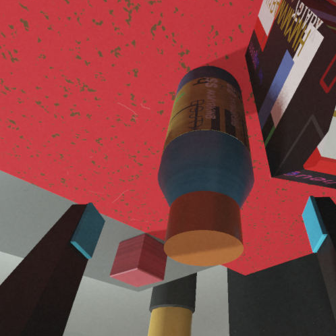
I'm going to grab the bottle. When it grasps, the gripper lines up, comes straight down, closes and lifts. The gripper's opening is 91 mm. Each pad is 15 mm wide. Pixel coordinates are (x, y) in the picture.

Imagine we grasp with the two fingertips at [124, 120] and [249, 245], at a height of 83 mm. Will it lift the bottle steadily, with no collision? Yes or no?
Yes
